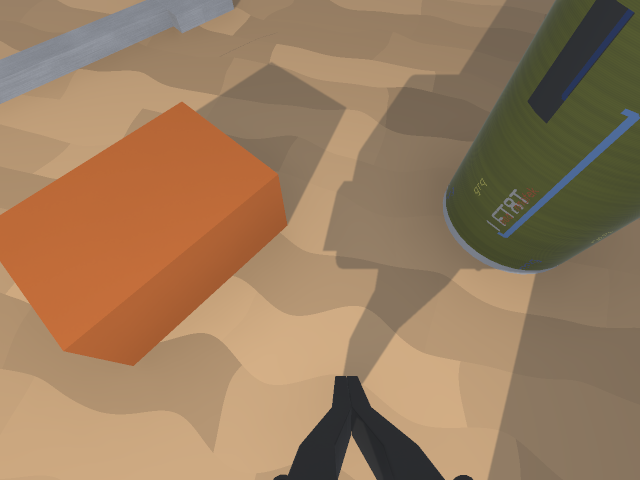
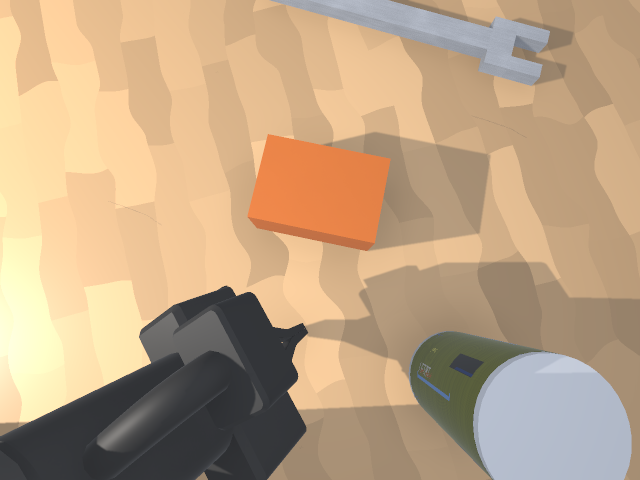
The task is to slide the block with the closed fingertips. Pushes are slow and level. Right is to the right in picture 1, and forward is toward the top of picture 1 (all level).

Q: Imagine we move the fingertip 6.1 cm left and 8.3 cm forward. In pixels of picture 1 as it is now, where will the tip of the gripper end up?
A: (219, 206)

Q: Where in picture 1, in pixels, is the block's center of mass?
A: (158, 227)

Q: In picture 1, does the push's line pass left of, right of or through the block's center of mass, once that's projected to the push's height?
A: Right of it

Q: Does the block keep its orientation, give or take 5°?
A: No.
